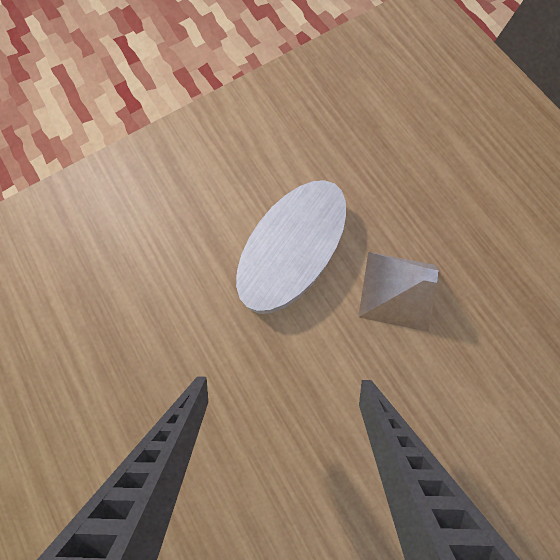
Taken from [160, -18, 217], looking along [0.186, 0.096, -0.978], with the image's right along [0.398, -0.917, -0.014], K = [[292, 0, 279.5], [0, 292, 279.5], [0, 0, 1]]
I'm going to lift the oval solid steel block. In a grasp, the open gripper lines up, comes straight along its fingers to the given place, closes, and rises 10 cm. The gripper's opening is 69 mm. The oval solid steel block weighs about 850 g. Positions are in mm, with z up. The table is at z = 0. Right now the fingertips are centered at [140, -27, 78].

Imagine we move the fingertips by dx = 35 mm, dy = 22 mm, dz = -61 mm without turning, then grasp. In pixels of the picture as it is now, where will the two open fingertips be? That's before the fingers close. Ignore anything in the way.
[223, 313] and [324, 314]

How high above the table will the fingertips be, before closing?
17 mm

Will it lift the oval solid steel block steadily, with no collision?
No.
